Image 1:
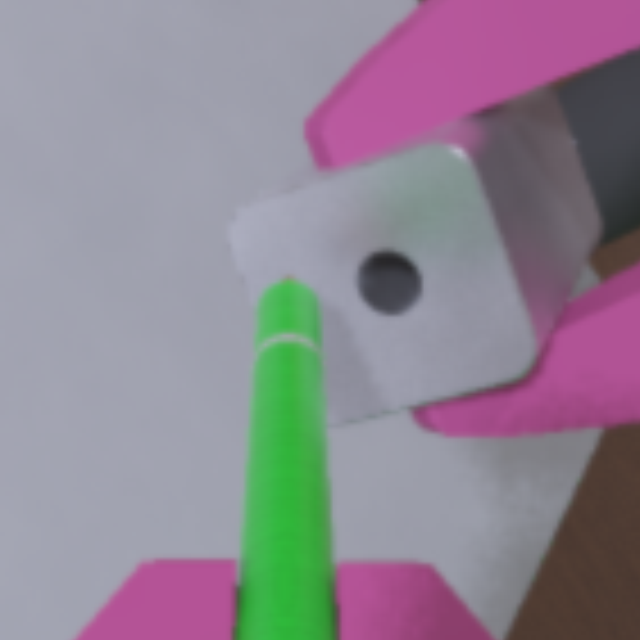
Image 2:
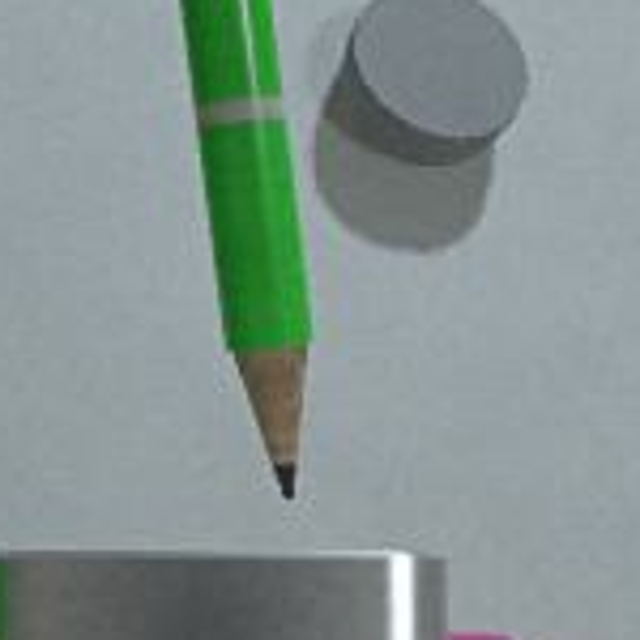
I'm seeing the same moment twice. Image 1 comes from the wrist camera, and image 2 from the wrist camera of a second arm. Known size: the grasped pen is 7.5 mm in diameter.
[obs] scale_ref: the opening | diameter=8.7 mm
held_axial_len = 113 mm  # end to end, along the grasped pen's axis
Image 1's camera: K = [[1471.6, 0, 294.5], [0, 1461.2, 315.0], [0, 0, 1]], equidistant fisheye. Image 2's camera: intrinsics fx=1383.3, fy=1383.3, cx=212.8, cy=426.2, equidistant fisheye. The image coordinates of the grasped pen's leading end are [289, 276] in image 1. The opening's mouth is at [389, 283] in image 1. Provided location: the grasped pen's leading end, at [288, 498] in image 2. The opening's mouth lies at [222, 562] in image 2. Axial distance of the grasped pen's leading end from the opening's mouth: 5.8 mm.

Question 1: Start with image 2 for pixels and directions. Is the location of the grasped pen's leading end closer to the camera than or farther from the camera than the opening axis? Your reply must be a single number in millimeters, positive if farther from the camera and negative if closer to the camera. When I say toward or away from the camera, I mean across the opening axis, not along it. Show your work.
Image 2: leading end at [288, 498], opening at [222, 562]
Image 1: leading end at [289, 276], opening at [389, 283]
Let g be the gap along the axis, d the offset away from image 2's camera, and s the offset to the right in image 2
s ≈ 5.3 mm
In image 2 it looks 5.3 mm out along the axis: 1.0 g - 0.05 d = 5.3
In image 1 it looks 8.0 mm out along the axis: 0.4 g + 0.8 d - 0.46 s = 8.0
Solving: g = 5.8 mm, d = 10.1 mm
Answer: 10.1
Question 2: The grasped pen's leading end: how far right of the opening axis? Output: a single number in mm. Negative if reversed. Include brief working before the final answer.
Leading end at [288, 498], opening at [222, 562]
Gap along the axis ≈ 5.8 mm
Pushed straight in, it lands at [289, 567]
Its miss has a component of 66.2 px right
Scale that way ≈ 12.53 px/mm
Offset = 66.2 / 12.53 = 5.3 mm
Answer: 5.3
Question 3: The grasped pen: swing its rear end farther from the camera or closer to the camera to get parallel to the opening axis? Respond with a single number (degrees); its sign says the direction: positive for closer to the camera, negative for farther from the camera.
-18
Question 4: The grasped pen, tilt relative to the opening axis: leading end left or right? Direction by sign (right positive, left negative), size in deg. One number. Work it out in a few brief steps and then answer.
Leading end at [288, 498]
30 mm back along its center line: [243, 140]
If it were straight, that would be at [285, 158]
The difference has a component of 42.1 px left
At about 11.81 px/mm, that's 42.1 / 11.81 = 3.6 mm
Its rear end leans asin(3.6 / 30) = 7° that way, so its leading end points right
Answer: 7
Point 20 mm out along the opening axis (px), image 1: [341, 333]
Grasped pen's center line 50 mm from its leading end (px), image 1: [287, 438]
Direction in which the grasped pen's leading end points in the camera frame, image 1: [0.00, -0.33, 0.94]
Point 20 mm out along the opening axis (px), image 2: [222, 305]
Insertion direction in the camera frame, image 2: [0.00, 0.99, -0.15]
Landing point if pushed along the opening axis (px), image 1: [304, 264]
